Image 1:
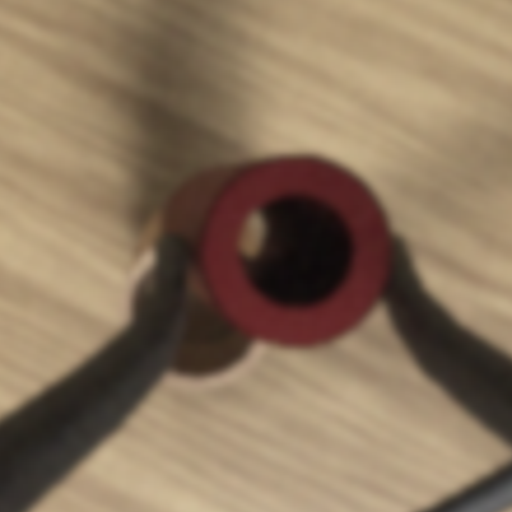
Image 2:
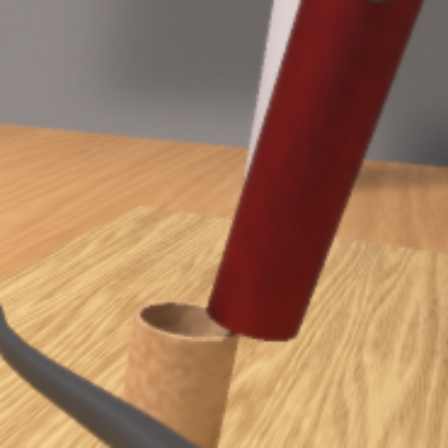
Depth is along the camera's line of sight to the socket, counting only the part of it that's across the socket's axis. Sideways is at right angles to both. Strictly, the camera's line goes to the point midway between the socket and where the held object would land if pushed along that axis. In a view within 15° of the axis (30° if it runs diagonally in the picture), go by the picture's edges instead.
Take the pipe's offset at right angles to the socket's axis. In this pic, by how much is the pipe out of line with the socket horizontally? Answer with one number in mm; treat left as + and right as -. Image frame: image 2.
-12.2 mm

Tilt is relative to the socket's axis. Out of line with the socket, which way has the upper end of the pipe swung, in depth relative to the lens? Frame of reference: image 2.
Toward the lens

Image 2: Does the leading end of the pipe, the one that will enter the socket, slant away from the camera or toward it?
away

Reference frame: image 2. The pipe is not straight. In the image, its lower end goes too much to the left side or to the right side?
left
